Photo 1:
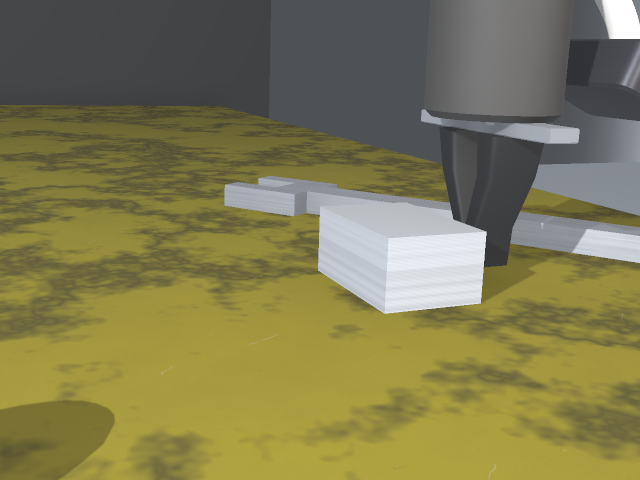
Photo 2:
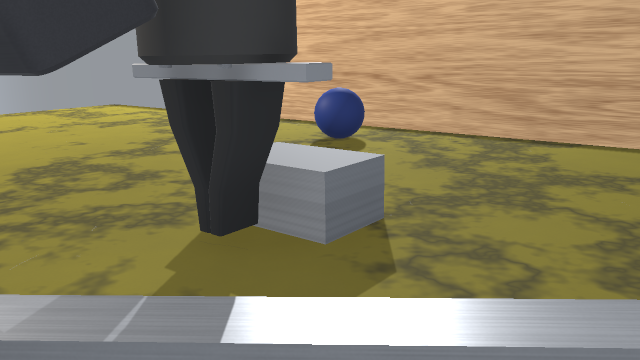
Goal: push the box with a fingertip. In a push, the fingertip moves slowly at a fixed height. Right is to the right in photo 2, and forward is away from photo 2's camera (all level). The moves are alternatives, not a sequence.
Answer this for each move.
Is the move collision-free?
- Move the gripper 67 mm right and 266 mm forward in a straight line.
No.
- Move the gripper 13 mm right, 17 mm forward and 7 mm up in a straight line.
No.
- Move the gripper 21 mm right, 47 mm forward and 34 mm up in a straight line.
No.
